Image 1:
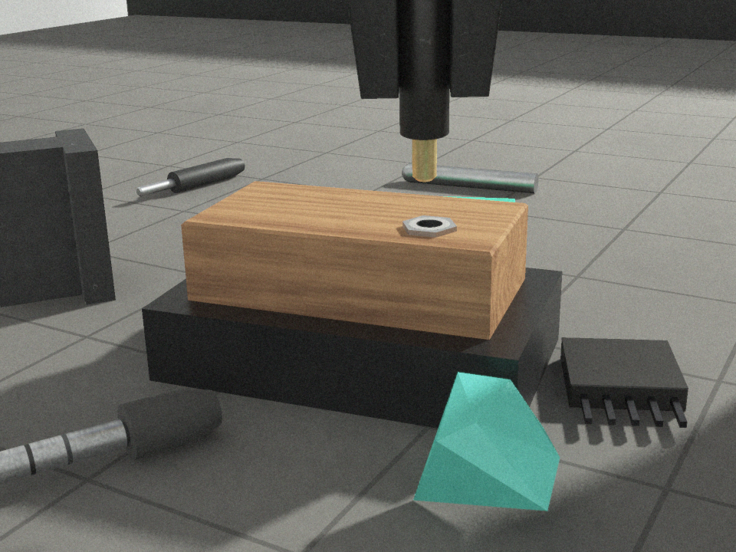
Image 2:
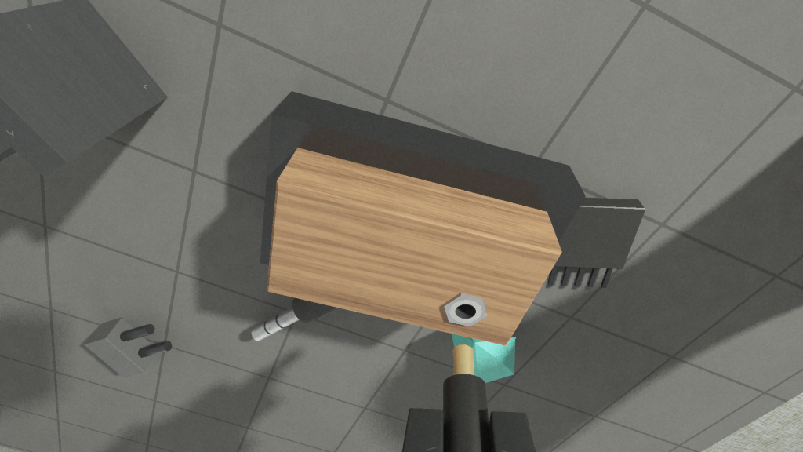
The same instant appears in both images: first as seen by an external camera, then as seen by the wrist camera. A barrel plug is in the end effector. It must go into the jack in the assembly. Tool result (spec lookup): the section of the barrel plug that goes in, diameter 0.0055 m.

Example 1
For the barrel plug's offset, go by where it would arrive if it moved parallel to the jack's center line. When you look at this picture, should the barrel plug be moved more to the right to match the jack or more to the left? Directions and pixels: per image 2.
right
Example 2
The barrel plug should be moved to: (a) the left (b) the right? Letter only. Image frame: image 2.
b
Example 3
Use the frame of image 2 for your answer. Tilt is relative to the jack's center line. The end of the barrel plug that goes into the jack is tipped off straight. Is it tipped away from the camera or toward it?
toward
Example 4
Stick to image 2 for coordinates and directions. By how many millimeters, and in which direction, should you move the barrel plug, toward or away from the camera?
2.5 mm toward the camera
